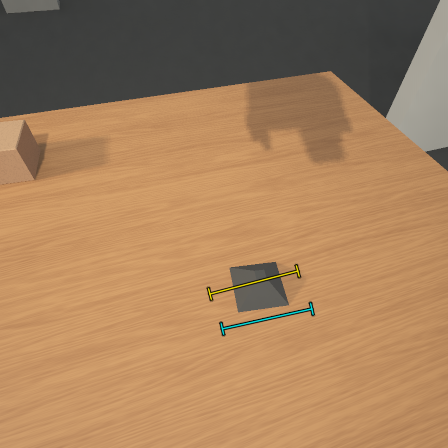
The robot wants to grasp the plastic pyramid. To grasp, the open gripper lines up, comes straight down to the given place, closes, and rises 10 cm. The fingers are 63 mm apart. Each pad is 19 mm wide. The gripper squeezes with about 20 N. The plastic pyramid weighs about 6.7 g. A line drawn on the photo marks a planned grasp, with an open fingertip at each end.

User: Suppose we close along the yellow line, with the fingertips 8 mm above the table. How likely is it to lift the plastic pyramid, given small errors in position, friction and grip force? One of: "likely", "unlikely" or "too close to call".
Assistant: unlikely

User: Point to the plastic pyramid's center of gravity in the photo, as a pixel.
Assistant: [258, 282]
